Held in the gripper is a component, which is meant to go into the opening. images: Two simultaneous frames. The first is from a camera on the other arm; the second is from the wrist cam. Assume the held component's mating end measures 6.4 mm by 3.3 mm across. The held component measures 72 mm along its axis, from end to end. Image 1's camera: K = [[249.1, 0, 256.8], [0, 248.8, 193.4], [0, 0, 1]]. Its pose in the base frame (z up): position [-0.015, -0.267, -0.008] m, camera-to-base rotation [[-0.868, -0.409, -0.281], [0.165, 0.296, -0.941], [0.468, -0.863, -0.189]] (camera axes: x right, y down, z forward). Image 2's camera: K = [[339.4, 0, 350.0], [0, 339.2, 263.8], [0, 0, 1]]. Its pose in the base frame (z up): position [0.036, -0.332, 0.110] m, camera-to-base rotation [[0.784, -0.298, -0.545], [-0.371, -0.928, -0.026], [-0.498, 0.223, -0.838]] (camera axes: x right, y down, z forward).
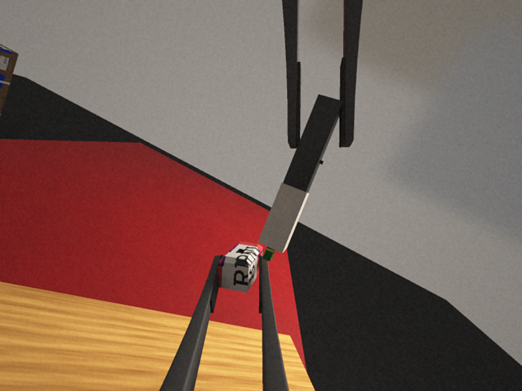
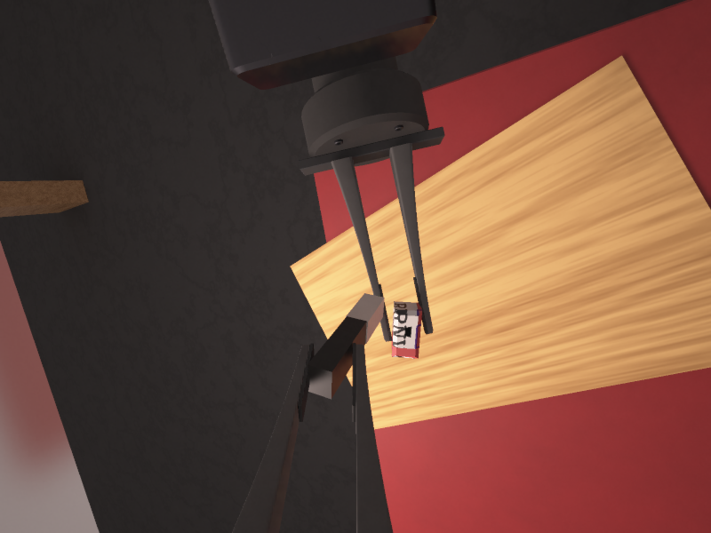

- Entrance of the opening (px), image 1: [240, 251]
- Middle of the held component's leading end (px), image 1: [267, 258]
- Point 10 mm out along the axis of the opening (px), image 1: [241, 233]
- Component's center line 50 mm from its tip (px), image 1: [310, 152]
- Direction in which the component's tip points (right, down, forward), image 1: [-0.37, 0.93, 0.07]
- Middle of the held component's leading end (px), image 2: [377, 300]
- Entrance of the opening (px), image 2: [408, 331]
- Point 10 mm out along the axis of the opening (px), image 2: [409, 339]
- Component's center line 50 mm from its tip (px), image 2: [342, 349]
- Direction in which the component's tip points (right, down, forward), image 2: [0.37, -0.34, 0.87]
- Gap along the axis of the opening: 6 mm
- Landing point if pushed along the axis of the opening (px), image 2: [377, 296]
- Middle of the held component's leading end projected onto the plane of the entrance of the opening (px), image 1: [266, 272]
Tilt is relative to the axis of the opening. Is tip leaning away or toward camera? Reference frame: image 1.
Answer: toward
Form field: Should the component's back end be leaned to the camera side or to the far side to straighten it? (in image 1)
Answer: The back end should be leaned 3° to the camera side.
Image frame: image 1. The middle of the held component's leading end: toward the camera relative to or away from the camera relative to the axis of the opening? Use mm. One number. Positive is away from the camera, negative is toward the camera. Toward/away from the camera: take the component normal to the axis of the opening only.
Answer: -25
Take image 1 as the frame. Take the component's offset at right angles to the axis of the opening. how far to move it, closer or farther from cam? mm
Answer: farther, 25 mm
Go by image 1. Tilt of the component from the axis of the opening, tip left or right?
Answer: Left
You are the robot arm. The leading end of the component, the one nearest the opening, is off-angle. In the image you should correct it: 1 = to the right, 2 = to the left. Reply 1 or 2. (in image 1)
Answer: 1
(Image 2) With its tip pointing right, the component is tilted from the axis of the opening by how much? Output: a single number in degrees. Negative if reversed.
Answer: 17
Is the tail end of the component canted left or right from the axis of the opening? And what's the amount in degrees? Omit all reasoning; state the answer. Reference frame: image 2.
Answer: Left, 17°
